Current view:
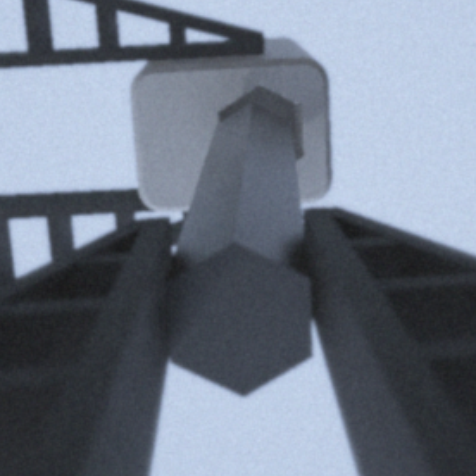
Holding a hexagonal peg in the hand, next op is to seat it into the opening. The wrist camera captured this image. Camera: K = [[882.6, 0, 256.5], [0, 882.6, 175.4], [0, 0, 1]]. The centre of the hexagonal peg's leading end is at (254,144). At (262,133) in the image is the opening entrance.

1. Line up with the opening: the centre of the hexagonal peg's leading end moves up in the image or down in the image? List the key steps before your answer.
Tip at (254,144), opening at (262,133)
Gap along the axis ≈ 5.6 mm
Pushed straight in, it lands at (253,139)
Its miss has a component of 6.3 px down in the image
Scale that way ≈ 4.38 px/mm
Offset = 6.3 / 4.38 = 1.4 mm
Final answer: Up
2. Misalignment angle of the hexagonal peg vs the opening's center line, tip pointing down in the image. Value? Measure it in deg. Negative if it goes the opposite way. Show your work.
Tip at (254,144)
50 mm back along its center line: (249,205)
If it were straight, that would be at (265,201)
The difference has a component of 3.9 px down in the image
At about 5.91 px/mm, that's 3.9 / 5.91 = 0.7 mm
Its back end leans asin(0.7 / 50) = 1° that way, so its tip points up in the image
Final answer: -1
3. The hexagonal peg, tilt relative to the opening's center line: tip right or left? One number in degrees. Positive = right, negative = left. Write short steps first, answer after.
Tip at (254,144)
50 mm back along its center line: (249,205)
If it were straight, that would be at (265,201)
The difference has a component of 16.3 px left
At about 6.1 px/mm, that's 16.3 / 6.1 = 2.7 mm
Its back end leans asin(2.7 / 50) = 3° that way, so its tip points right
Final answer: +3
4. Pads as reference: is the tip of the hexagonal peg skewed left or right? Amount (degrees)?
Right, 3°
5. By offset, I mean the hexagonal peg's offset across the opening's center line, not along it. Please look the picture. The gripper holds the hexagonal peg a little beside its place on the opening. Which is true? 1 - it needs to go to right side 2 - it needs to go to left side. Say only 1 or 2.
1
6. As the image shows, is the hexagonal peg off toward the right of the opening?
No
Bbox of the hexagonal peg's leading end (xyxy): [216, 104, 292, 183]
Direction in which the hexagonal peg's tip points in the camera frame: [0.01, -0.24, 0.97]
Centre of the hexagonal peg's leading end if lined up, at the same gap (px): (263,137)
